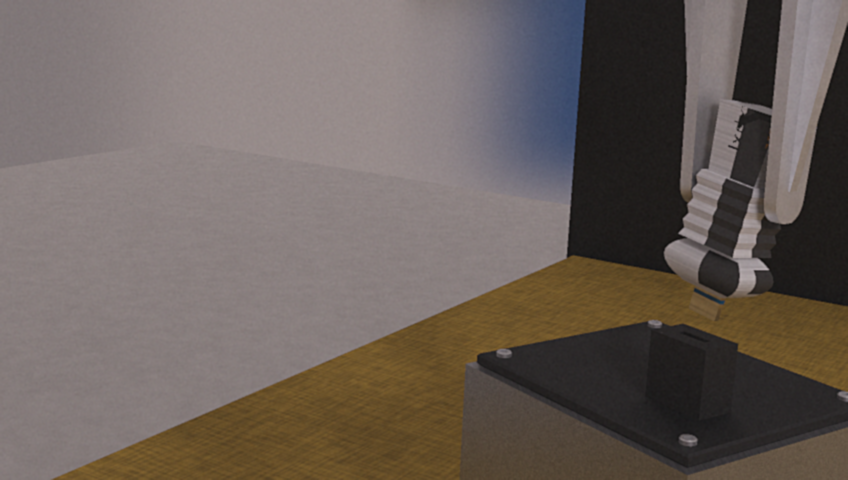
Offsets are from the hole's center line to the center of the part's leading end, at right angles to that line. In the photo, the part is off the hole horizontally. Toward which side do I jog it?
The left side
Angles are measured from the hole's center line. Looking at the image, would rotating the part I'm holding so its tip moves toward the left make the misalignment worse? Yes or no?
Yes
